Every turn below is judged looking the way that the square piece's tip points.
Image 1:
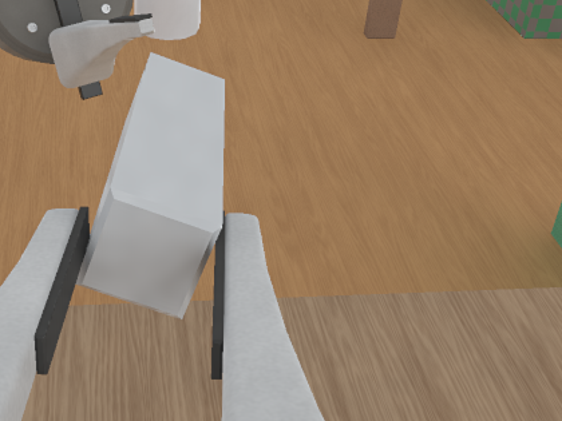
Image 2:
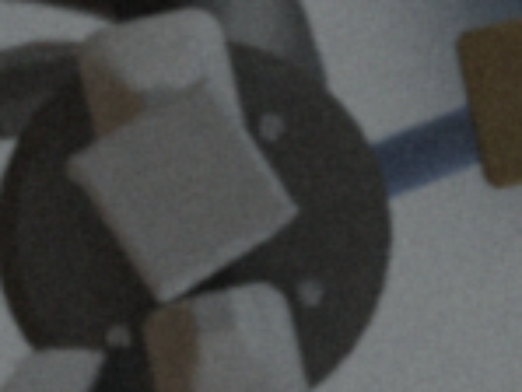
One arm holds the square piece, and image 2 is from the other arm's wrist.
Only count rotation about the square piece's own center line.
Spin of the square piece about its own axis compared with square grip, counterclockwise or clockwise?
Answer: clockwise
